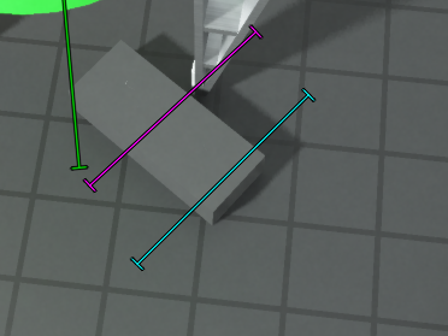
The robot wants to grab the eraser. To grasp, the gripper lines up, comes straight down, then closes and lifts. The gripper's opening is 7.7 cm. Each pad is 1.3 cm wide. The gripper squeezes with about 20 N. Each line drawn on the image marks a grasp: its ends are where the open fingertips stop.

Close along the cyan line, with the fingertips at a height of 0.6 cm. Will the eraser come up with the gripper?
Yes
